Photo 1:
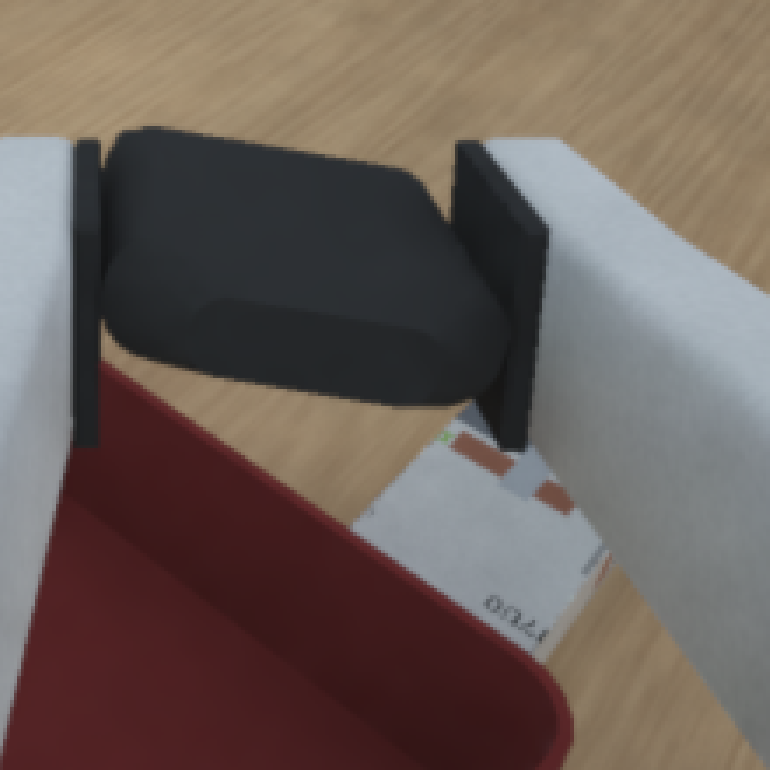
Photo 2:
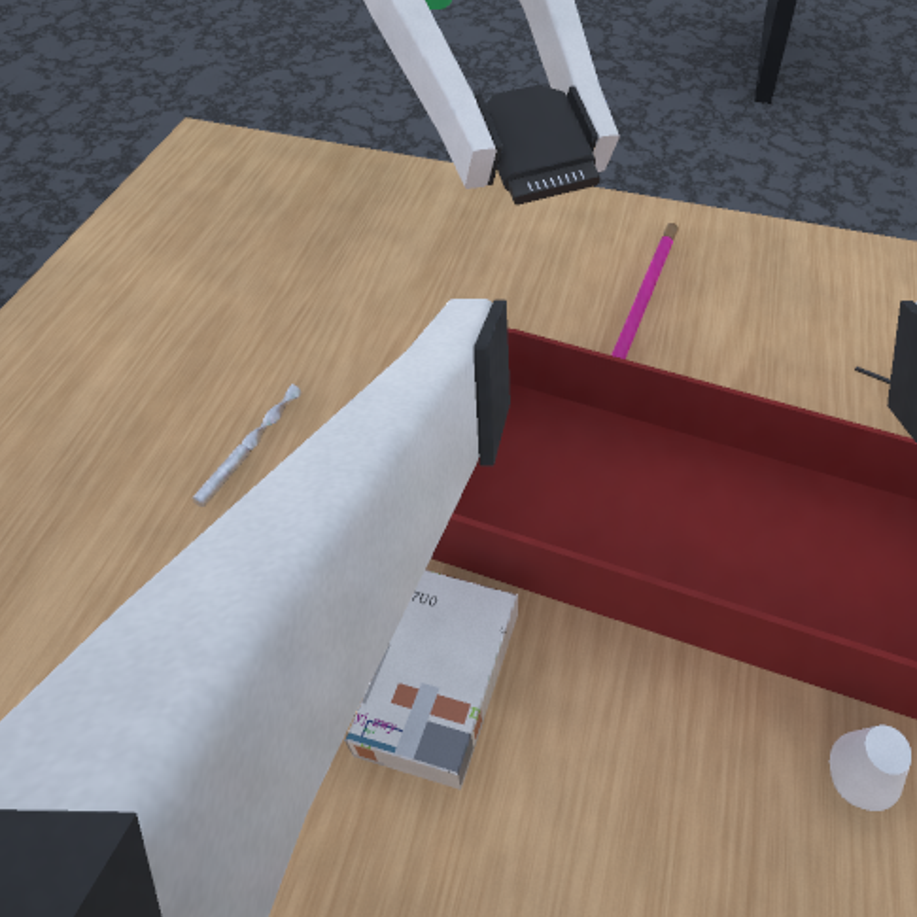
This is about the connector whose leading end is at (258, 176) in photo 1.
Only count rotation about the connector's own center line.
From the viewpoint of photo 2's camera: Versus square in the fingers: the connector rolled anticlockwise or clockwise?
Anticlockwise
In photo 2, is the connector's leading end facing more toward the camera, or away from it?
Toward
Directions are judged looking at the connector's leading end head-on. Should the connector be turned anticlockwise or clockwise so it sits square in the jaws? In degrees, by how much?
10° clockwise
